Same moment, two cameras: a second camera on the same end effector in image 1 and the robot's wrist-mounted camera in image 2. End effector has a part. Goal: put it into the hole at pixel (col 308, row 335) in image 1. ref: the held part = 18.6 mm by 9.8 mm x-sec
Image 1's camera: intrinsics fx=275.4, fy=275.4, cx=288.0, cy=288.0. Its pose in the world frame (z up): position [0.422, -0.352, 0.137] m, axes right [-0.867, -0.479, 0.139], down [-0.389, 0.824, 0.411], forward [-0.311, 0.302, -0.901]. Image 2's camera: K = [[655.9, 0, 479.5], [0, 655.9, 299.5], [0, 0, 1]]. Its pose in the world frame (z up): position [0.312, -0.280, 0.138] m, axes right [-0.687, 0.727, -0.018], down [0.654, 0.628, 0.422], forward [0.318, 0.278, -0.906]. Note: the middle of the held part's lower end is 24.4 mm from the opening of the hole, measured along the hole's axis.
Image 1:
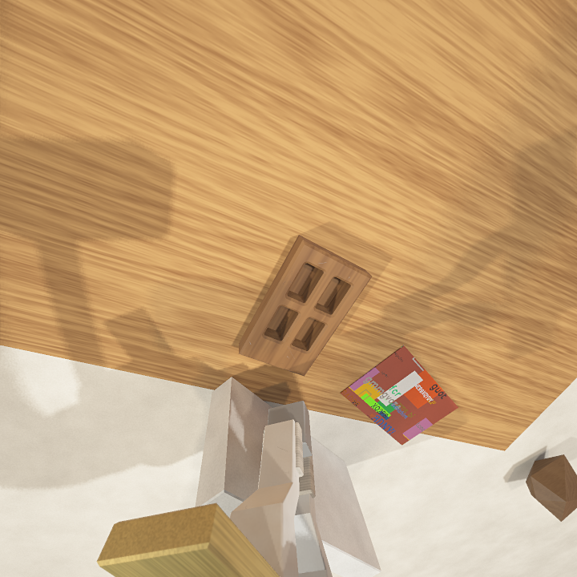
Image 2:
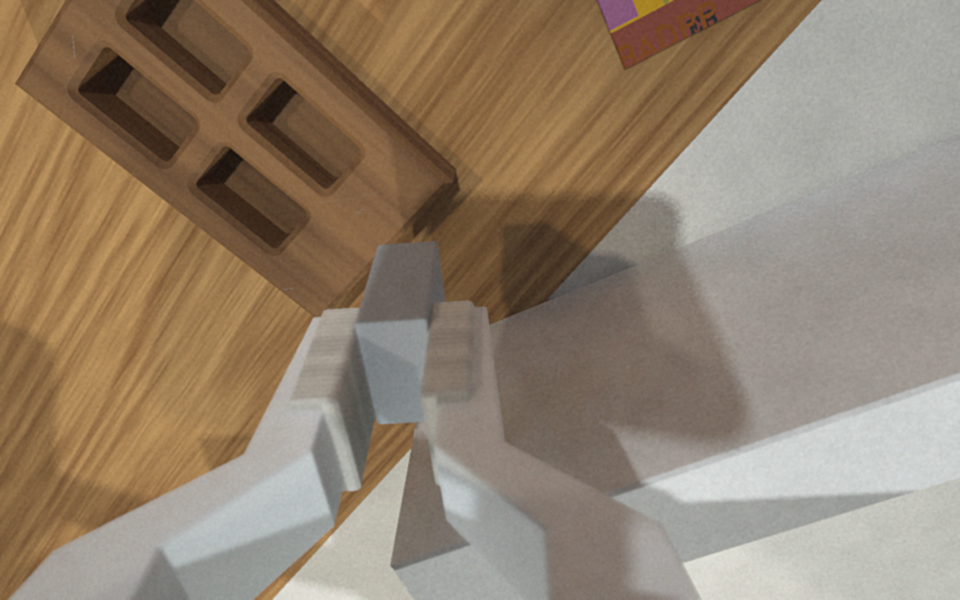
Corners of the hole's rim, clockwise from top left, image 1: (309, 318), (326, 325), (308, 352), (291, 346)
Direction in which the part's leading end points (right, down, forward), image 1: [0.00, -0.45, 0.89]
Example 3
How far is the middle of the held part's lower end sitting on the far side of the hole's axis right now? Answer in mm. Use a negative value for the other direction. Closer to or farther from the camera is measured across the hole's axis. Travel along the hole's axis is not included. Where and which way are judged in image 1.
24.1
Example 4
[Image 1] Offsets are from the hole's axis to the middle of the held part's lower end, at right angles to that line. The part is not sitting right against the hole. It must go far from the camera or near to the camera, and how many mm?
Near to the camera, by 24.1 mm.
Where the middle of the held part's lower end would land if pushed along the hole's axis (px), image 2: (427, 242)
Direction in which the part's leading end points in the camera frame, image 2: [0.01, -0.55, 0.84]
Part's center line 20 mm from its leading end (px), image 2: (402, 366)
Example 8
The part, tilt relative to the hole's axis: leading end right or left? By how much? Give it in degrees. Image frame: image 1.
Right, 8°
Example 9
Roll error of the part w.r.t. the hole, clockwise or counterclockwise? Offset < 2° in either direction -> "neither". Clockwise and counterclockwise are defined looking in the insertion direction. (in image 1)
Clockwise
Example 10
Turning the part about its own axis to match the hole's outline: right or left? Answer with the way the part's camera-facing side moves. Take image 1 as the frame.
Left
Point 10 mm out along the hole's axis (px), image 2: (287, 147)
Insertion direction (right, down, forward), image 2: [0.02, -0.42, 0.91]
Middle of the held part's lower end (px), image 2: (415, 291)
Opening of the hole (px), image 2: (302, 136)
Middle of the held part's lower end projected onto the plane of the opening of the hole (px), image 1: (283, 377)
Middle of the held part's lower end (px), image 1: (288, 410)
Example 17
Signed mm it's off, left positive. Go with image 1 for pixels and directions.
20.1 mm
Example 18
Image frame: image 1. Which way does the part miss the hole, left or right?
left
